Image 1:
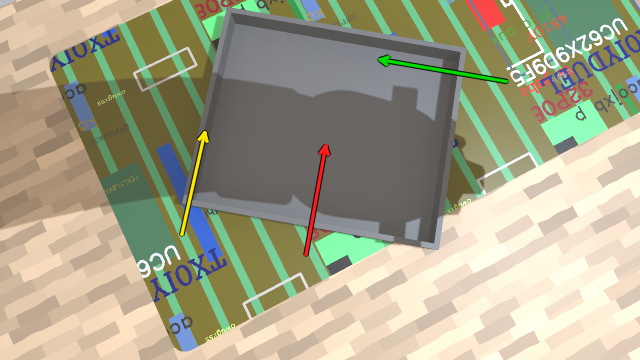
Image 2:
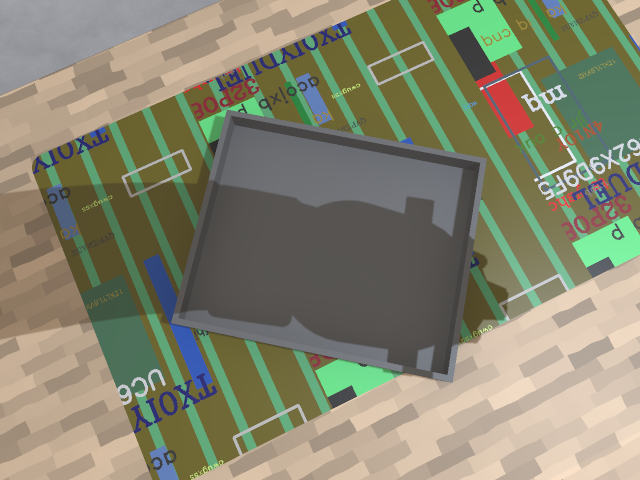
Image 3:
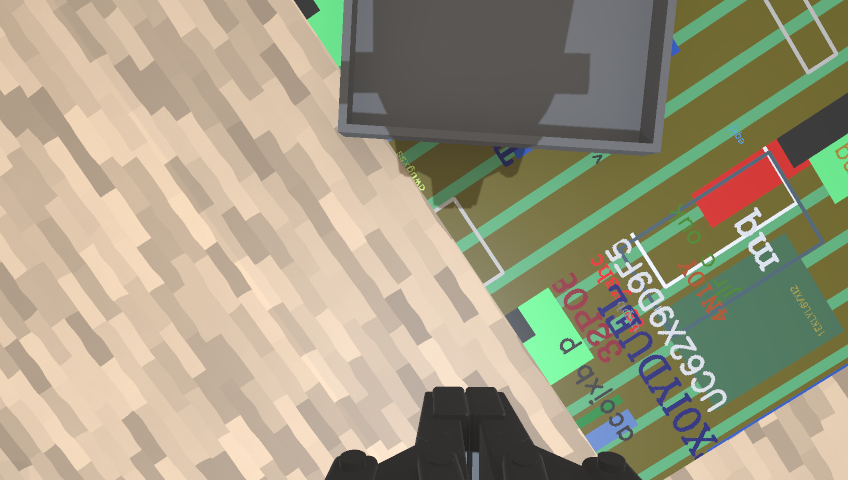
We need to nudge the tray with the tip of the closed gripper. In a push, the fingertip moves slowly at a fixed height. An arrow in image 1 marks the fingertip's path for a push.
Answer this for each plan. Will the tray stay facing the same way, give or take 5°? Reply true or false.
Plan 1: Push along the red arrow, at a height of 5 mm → true
